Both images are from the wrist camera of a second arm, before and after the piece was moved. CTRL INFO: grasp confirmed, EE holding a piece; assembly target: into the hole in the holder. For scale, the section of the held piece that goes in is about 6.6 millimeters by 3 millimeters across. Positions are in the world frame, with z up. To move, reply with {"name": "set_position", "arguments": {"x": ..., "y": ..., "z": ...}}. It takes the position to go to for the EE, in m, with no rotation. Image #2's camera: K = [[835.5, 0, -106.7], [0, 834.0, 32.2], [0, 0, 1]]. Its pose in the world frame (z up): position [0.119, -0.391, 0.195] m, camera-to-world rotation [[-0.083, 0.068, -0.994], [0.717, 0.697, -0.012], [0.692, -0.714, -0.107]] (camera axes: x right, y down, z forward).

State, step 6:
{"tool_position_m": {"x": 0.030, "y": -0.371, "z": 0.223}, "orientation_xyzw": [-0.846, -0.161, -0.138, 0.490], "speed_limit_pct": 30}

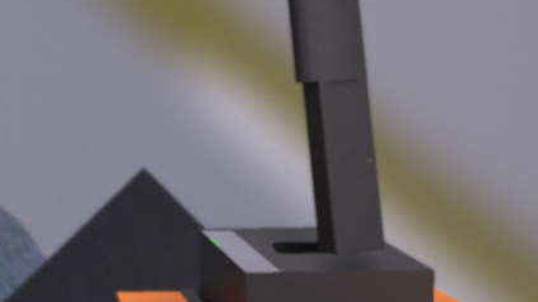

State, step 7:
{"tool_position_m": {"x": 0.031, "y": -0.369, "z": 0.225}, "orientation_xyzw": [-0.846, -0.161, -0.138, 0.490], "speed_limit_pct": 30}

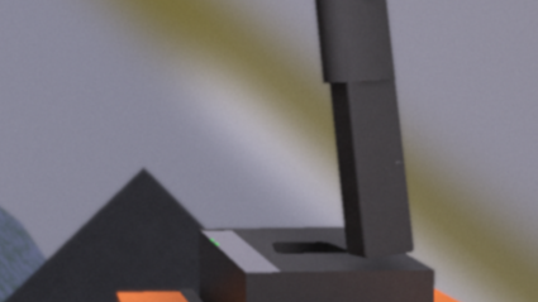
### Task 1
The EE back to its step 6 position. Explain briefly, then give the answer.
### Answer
Now at {"x": 0.031, "y": -0.369, "z": 0.225}
Move by {"x": -0.001, "y": -0.002, "z": -0.002}
x: 0.031 - 0.001 = 0.030
y: -0.369 - 0.002 = -0.371
z: 0.225 - 0.002 = 0.223
Answer: {"name": "set_position", "arguments": {"x": 0.030, "y": -0.371, "z": 0.223}}
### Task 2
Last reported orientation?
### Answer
[-0.846, -0.161, -0.138, 0.490]
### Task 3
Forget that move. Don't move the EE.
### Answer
{"name": "set_position", "arguments": {"x": 0.031, "y": -0.369, "z": 0.225}}
